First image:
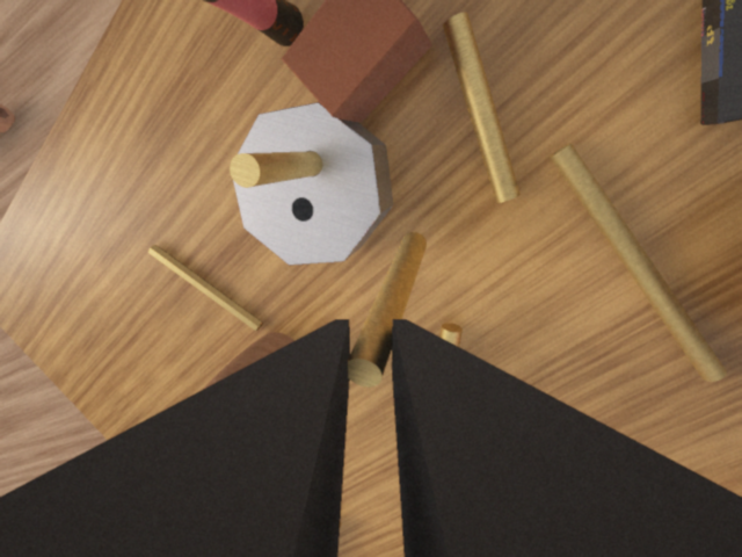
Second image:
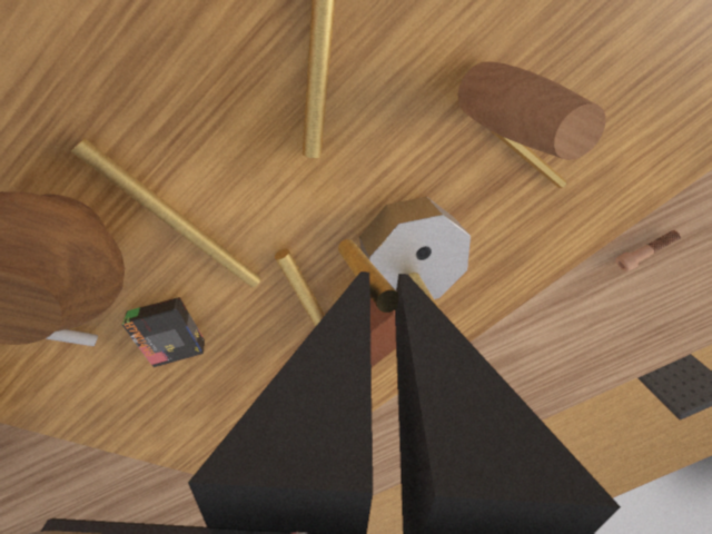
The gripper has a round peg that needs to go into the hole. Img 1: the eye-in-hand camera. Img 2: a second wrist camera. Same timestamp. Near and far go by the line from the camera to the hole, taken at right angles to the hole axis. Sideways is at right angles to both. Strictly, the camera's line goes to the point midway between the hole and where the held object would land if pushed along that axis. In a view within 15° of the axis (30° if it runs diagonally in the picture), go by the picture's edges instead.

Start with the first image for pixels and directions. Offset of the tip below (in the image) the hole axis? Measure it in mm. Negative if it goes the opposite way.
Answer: 31.5

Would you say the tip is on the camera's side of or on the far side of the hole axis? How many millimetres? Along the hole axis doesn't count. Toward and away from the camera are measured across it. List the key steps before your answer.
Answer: The first image: tip at [414, 243], hole at [302, 209]
The second image: tip at [346, 247], hole at [423, 253]
Let g be the gap along the axis, d the offset away from the first image's camera, and s the offset downward in the first image
s ≈ 31.5 mm
In the first image it looks -32.7 mm out along the axis: 0.44 g + 0.87 d - 0.2 s = -32.7
In the second image it looks -23.4 mm out along the axis: 0.65 g + 0.05 d - 0.75 s = -23.4
Solving: g = 2.8 mm, d = -31.8 mm
Final answer: 31.8 mm to the camera's side

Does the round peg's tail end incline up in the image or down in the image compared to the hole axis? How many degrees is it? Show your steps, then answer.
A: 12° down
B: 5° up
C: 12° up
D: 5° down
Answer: Tip at [414, 243]
50 mm back along its center line: [378, 334]
If it were straight, that would be at [379, 289]
The difference has a component of 41.9 px down in the image
At about 3.98 px/mm, that's 41.9 / 3.98 = 10.5 mm
Its tail end leans asin(10.5 / 50) = 12° that way, so its tip points up in the image
Final answer: A

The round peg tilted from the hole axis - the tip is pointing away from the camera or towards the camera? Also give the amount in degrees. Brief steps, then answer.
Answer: Tip at [414, 243]
50 mm back along its center line: [378, 334]
If it were straight, that would be at [379, 289]
The difference has a component of 27.8 px away from the camera
At about 3.72 px/mm, that's 27.8 / 3.72 = 7.5 mm
Its tail end leans asin(7.5 / 50) = 9° that way, so its tip points towards the camera
Final answer: 9° towards
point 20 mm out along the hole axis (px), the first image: [277, 218]
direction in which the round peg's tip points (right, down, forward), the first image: [0.27, -0.53, 0.80]
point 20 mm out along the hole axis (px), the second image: [438, 275]
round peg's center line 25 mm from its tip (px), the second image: [359, 264]
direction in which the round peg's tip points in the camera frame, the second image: [-0.25, -0.34, 0.91]
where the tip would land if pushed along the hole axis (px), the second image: [345, 244]
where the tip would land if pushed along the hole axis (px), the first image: [415, 241]

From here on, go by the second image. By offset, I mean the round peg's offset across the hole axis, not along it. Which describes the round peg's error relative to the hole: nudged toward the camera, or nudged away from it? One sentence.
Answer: It's nudged toward the camera.
